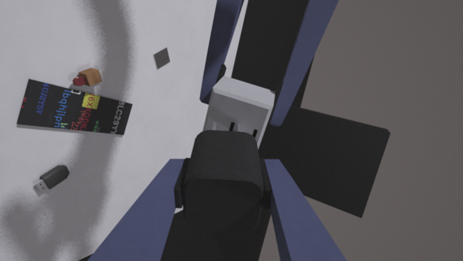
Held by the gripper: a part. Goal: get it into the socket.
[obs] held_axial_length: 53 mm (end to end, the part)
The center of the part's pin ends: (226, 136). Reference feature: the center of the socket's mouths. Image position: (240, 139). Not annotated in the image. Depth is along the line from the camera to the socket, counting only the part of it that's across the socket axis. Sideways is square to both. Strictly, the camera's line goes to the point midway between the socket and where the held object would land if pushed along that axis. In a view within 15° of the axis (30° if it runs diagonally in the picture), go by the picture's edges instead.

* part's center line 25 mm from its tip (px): (224, 163)
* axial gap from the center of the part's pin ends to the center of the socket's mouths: 1.5 mm
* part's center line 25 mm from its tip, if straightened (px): (214, 159)
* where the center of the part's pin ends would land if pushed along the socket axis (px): (226, 135)
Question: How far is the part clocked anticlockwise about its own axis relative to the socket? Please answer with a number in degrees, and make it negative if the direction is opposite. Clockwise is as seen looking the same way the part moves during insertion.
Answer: 10
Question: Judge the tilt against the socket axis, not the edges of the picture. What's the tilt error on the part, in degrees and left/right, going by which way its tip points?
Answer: 11° left
